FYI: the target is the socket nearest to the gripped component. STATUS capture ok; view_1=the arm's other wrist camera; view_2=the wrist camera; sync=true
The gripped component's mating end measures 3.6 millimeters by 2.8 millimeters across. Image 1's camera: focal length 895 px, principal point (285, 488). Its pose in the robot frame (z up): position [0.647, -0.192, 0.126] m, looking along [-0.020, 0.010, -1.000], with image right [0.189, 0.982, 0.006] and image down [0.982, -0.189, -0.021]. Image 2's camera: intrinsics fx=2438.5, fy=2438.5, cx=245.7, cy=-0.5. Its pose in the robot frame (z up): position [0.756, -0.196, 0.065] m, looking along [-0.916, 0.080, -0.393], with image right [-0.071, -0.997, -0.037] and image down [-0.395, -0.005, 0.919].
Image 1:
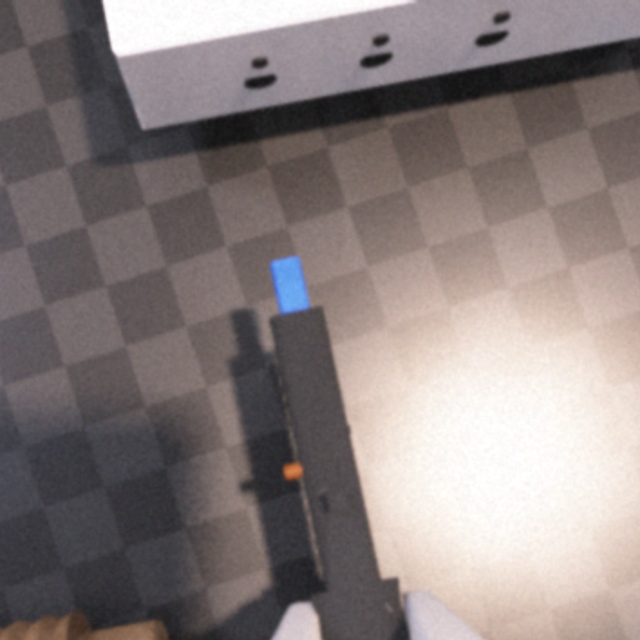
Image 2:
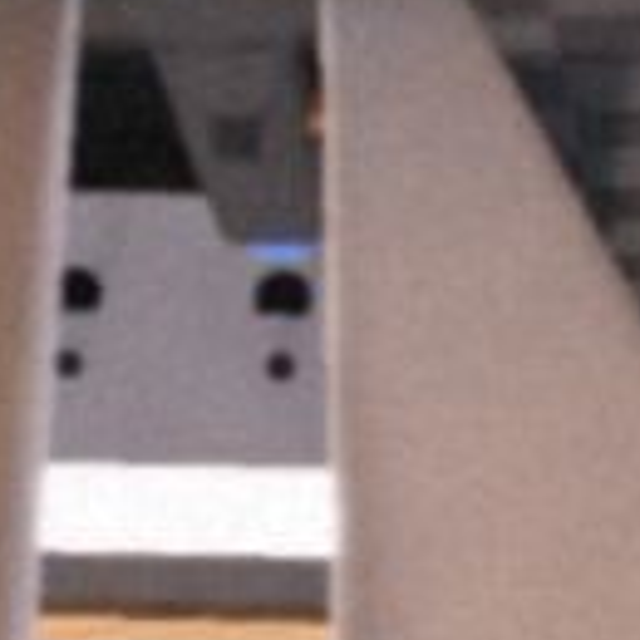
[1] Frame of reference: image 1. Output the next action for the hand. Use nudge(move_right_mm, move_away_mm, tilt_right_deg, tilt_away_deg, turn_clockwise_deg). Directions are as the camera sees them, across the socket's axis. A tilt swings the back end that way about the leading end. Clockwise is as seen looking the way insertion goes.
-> nudge(1.2, 3.3, -1, 2, 1)
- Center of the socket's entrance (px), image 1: (260, 81)
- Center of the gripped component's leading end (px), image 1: (284, 261)
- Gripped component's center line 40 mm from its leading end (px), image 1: (356, 598)
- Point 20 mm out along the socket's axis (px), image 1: (291, 242)
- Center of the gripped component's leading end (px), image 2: (283, 239)
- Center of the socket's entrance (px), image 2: (282, 297)
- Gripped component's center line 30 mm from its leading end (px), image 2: (235, 70)
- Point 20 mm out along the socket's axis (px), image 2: (263, 203)
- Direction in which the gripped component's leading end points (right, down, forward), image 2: [0.09, 0.36, 0.93]
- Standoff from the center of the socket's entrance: 23 mm
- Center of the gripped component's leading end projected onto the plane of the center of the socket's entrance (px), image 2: (302, 344)
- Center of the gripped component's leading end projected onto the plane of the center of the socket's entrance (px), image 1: (247, 70)
